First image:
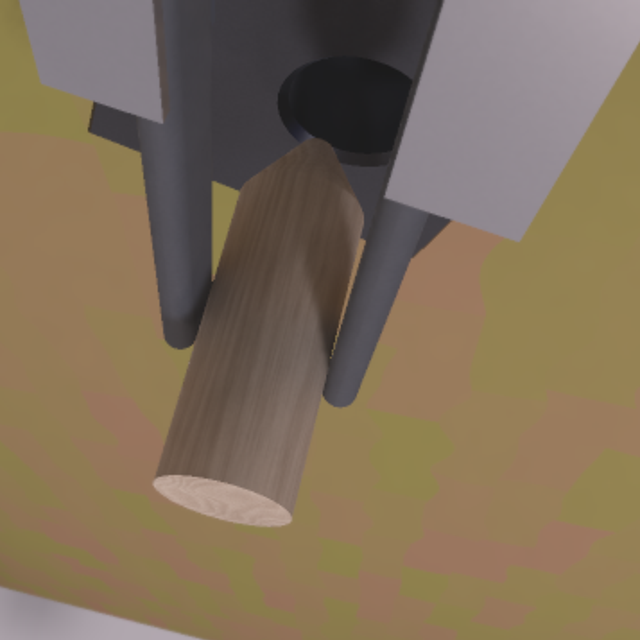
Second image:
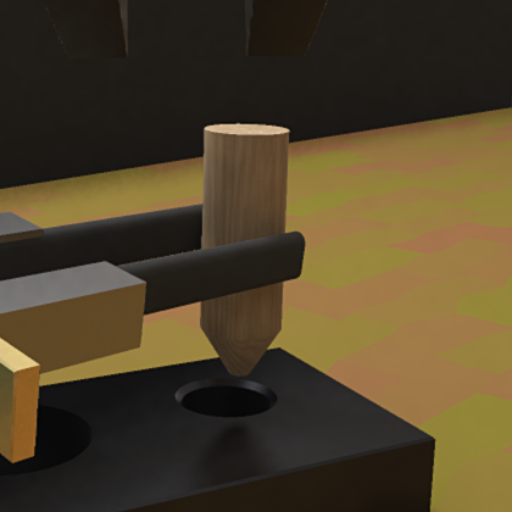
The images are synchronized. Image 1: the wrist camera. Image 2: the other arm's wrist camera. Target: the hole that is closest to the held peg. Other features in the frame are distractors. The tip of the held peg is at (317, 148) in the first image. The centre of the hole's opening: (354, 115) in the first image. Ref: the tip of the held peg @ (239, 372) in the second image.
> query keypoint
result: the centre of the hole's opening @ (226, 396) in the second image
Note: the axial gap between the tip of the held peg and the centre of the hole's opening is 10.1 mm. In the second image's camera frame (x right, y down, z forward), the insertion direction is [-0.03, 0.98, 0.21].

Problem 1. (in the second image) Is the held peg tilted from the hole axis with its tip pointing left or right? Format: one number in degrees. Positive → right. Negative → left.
0

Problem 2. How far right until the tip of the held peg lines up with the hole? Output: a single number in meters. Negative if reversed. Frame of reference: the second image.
-0.0040

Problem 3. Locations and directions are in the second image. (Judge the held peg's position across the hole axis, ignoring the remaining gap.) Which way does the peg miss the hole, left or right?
right

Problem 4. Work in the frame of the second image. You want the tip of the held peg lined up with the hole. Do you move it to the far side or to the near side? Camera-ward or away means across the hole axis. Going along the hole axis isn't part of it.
far side

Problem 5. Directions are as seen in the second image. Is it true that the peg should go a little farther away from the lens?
Yes

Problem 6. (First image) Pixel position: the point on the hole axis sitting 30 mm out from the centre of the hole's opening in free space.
(323, 235)

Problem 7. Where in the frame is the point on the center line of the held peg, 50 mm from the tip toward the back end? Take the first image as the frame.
(260, 361)

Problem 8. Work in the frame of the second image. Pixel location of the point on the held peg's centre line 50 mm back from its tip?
(244, 221)

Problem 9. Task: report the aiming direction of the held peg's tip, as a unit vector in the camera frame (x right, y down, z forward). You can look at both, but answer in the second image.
[-0.03, 0.98, 0.20]

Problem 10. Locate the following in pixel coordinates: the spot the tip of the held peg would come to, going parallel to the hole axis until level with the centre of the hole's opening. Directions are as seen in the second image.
(238, 402)

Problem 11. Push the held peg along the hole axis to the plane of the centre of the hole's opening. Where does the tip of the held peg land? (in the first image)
(328, 109)
